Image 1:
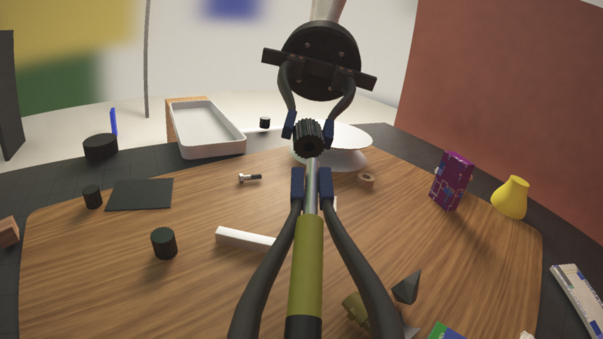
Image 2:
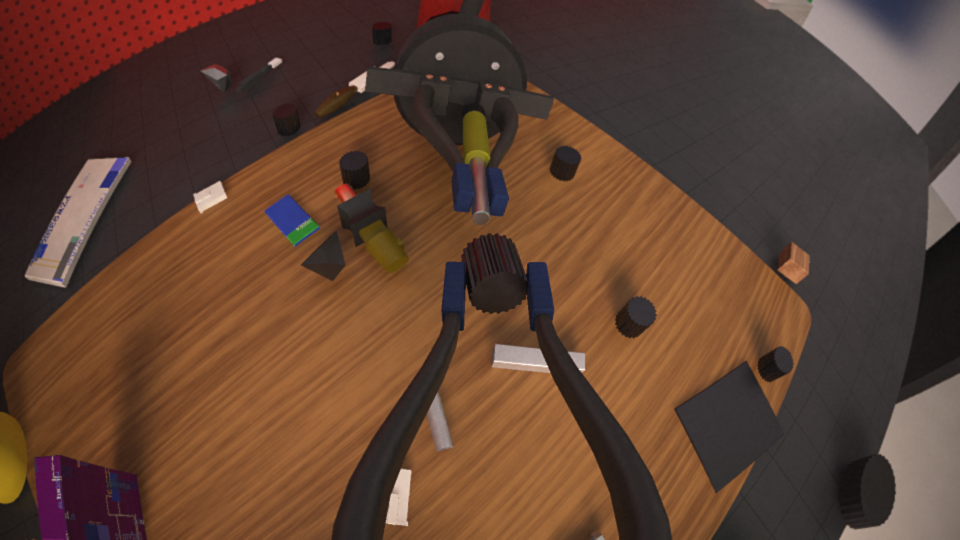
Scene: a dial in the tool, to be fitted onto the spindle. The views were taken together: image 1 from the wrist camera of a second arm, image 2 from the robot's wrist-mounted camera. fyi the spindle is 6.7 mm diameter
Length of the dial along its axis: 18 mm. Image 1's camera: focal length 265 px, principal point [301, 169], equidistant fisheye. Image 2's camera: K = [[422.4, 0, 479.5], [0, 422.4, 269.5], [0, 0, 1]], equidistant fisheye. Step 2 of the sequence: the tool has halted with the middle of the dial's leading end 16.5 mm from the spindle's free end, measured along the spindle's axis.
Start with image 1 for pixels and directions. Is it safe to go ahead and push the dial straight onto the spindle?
Not yet. Swing the dial's back end 7.0° to the right and 2.2° away from the viewer, pivoting on its leading end. Shift the dial 2.5 mm to the right and 2.4 mm toward the viewer. Then guide it straight on.
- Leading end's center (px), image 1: [309, 147]
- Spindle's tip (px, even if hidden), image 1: [312, 161]
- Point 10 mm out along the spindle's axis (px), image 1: [313, 150]
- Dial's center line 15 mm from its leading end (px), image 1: [307, 132]
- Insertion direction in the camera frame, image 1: [-0.06, 0.65, -0.75]
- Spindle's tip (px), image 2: [481, 218]
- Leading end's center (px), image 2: [489, 255]
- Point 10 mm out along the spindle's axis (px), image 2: [482, 236]
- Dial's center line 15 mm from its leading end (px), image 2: [497, 286]
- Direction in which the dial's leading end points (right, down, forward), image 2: [-0.17, -0.69, 0.71]
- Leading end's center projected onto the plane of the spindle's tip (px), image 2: [486, 224]
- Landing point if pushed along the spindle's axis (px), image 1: [308, 164]
